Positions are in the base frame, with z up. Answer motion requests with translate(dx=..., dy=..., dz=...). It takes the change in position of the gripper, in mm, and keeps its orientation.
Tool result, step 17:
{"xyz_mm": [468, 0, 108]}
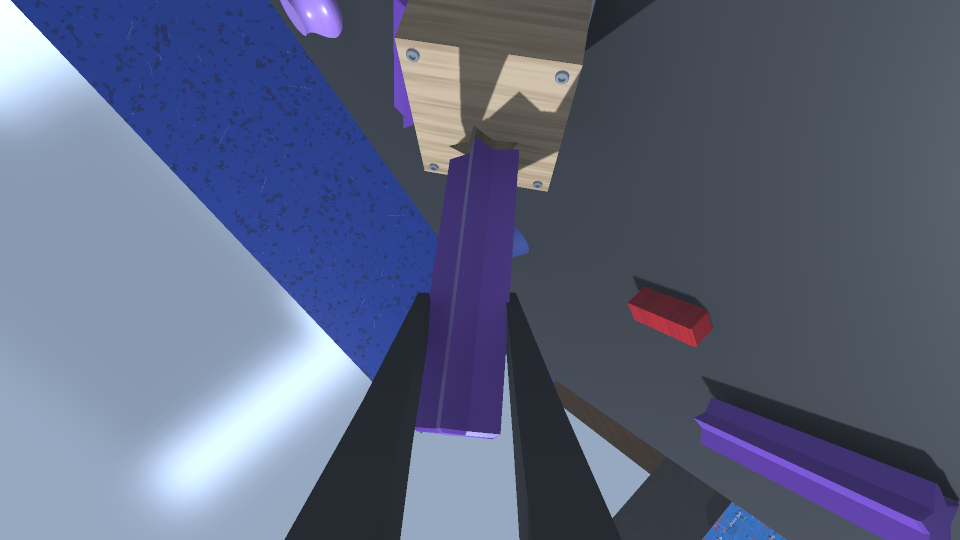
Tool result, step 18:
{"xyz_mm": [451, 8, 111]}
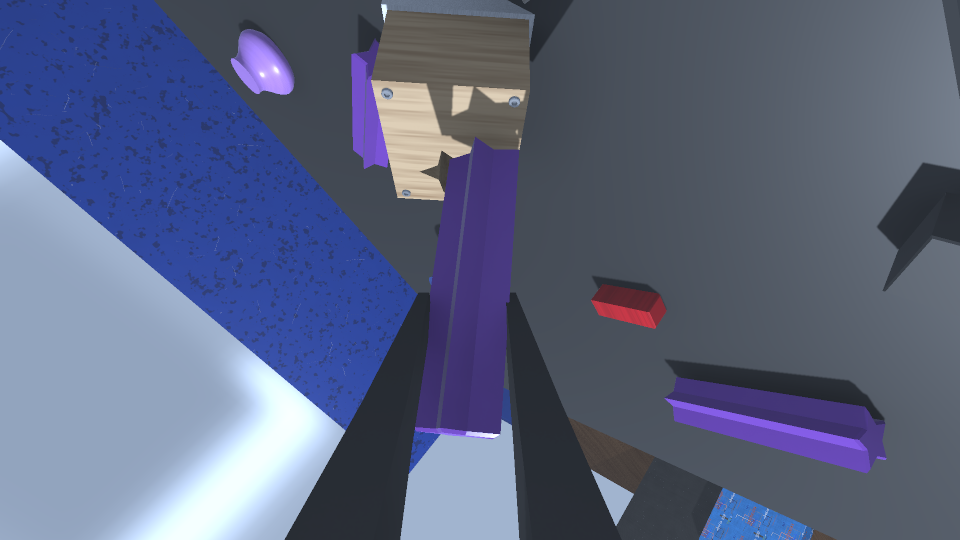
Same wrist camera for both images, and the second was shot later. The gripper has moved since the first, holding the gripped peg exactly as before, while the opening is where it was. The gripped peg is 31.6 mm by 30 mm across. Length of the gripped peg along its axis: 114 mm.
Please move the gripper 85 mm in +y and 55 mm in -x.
translate(dx=-55, dy=85, dz=0)

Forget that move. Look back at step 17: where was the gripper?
[468, 0, 108]
